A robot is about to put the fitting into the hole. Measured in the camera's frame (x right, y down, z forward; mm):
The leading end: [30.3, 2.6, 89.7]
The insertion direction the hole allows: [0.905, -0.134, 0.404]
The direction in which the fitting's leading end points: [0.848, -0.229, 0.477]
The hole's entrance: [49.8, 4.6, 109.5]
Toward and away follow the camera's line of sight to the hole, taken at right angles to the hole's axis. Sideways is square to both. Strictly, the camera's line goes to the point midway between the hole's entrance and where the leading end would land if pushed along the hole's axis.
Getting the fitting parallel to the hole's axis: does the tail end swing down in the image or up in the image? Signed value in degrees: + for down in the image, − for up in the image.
-6.4
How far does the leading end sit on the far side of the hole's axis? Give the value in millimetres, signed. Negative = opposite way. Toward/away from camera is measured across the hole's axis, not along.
-11.0
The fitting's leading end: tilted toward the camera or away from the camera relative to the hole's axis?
Away
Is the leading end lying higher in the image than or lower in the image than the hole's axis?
Higher
